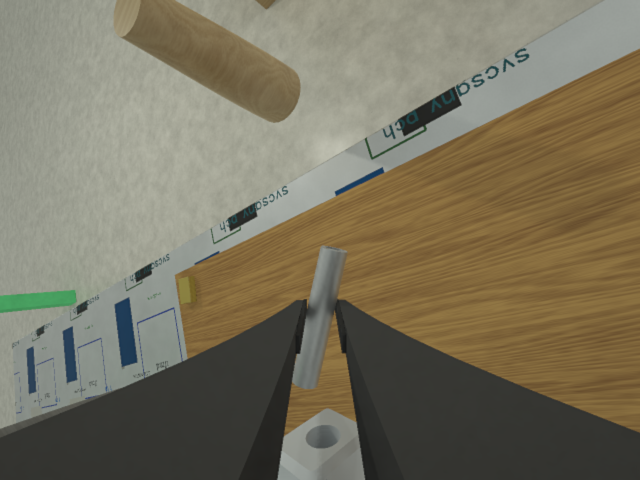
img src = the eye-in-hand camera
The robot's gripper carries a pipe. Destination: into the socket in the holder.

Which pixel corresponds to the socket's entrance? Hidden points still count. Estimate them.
[323, 436]

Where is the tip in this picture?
[304, 381]

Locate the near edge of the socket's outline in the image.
[324, 448]

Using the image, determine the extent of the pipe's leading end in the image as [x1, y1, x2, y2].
[291, 374, 317, 389]

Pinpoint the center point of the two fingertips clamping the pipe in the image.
[320, 305]

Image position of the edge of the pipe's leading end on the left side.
[291, 379]

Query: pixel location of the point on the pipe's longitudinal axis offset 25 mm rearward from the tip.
[319, 316]

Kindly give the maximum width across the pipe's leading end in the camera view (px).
27

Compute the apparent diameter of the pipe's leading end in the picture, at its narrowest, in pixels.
13

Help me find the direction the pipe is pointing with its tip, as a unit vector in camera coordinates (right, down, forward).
[-0.22, 0.97, 0.07]

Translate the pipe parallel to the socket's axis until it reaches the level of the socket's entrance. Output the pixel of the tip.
[307, 411]

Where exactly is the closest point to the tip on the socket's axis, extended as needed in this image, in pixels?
[319, 402]

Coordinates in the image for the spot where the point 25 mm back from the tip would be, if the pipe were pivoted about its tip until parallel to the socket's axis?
[298, 315]

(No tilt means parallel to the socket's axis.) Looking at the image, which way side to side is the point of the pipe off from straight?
Left

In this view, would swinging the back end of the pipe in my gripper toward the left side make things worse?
No

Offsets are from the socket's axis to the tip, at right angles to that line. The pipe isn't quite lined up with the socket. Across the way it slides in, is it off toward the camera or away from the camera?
away

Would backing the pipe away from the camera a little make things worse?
Yes
